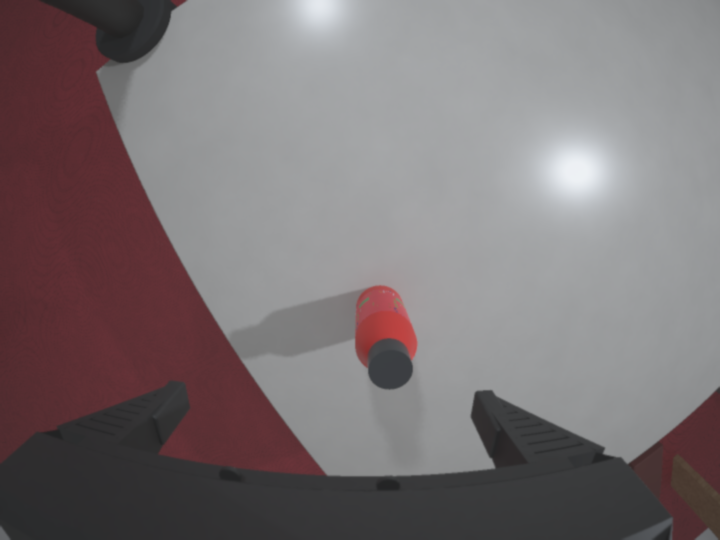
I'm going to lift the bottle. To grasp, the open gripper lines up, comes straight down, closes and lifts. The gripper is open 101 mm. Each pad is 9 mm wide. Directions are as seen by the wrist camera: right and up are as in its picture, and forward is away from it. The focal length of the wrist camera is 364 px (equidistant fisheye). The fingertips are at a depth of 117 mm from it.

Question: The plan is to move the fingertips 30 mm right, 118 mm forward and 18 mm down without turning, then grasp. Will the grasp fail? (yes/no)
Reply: no

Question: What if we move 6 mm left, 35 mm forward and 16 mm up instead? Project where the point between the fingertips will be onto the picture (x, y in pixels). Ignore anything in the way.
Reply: (319, 340)

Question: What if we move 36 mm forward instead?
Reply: (333, 376)

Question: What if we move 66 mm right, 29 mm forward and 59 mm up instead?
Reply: (490, 239)

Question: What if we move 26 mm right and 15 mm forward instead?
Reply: (398, 392)

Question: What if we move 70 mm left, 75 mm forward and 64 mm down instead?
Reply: (225, 451)

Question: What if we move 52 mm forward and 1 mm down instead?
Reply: (335, 368)

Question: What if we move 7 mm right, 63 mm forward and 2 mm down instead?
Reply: (350, 365)

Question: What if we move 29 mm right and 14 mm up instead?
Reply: (414, 366)
